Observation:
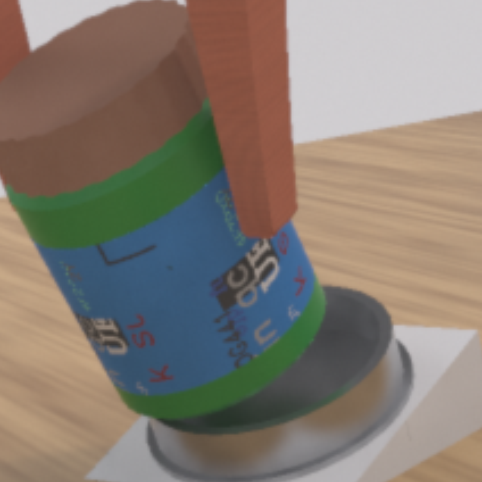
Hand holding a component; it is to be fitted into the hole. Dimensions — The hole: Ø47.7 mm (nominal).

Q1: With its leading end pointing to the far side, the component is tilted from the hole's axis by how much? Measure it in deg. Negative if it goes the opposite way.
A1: 0
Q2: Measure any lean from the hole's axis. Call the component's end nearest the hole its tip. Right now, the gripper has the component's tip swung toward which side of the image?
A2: Right
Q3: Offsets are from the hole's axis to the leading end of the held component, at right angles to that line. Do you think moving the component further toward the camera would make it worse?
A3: No
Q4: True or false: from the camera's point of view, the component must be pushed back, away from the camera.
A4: False
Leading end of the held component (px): [223, 351]
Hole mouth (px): [264, 357]
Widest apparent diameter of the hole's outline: 236 px
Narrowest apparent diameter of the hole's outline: 117 px
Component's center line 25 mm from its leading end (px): [172, 250]
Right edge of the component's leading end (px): [318, 305]
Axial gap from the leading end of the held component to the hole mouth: 3 mm
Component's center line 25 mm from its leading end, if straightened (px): [190, 242]
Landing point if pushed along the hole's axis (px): [228, 364]
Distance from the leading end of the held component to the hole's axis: 8 mm
